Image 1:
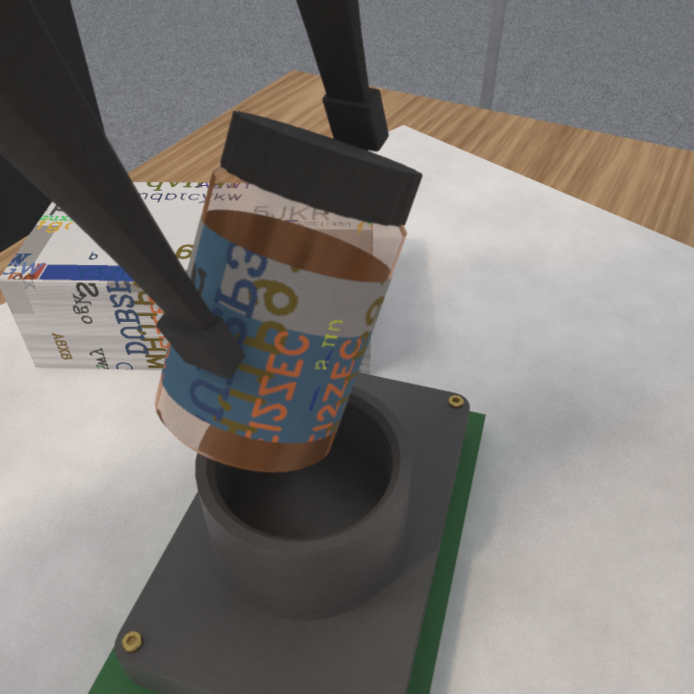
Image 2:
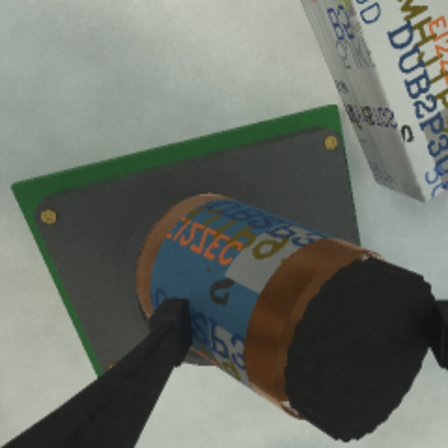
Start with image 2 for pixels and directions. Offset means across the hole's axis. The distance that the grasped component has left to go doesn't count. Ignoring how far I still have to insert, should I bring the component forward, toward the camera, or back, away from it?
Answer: I should bring it back.
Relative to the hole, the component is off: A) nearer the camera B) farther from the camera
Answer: A
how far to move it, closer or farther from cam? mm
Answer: farther, 15.6 mm
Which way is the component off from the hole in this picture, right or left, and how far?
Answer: Left, 1.2 mm
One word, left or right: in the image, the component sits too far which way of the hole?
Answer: left
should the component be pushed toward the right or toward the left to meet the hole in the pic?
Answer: toward the right
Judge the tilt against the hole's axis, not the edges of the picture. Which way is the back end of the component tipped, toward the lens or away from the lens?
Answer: Away from the lens
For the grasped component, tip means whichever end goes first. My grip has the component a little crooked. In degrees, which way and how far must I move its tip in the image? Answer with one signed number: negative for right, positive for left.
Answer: -25.1°
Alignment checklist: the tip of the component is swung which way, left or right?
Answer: left
